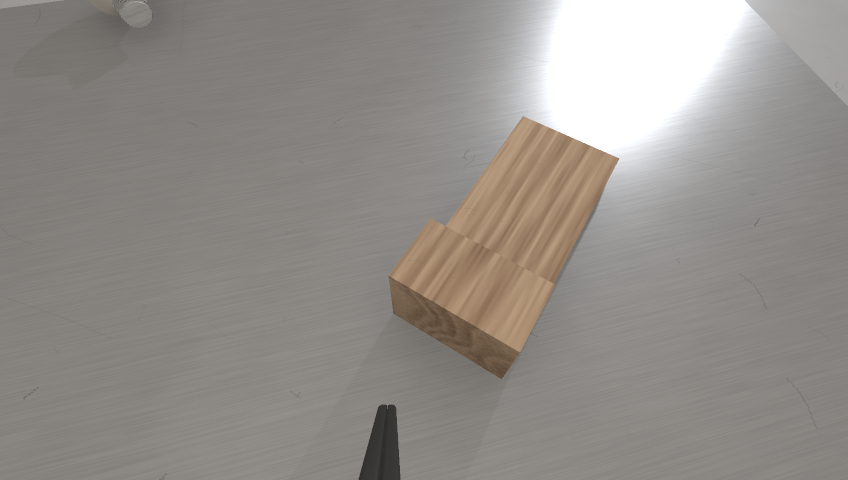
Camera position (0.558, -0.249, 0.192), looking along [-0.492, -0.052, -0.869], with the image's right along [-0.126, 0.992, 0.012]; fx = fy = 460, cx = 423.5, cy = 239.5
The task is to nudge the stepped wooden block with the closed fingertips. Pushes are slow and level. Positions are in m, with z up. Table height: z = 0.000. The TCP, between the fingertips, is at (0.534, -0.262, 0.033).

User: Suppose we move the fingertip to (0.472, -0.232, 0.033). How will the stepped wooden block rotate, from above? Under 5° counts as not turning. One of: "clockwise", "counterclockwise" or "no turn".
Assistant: no turn
